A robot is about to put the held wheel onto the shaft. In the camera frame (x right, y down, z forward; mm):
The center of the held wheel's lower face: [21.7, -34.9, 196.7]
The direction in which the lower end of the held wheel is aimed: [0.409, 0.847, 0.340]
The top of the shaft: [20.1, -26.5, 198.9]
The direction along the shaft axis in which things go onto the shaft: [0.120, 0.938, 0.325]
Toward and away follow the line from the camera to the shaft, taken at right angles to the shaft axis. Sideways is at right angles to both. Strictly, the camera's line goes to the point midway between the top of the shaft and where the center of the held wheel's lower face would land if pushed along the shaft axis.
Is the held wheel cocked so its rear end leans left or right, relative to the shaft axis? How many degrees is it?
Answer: Left, 17 degrees

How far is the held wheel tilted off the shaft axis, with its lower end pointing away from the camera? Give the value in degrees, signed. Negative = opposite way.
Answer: 4

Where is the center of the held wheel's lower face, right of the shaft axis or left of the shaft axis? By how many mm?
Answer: Right, 2.6 mm

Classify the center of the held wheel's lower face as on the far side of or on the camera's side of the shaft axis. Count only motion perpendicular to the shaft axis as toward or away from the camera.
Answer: Far side
